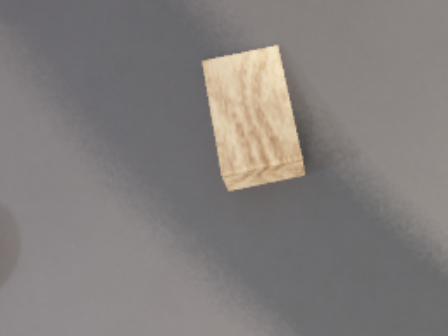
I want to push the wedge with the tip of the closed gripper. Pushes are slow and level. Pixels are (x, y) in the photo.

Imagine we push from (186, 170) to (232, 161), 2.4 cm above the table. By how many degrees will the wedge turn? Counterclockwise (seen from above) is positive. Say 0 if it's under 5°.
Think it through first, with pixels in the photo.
In the photo, it goes mostly right.
The center of mass is at (255, 130). Projected to the push's height, it's at (253, 121).
The push's line passes below the center of mass.
Pushing right, below the center of mass, turns it counterclockwise.
Answer: 20
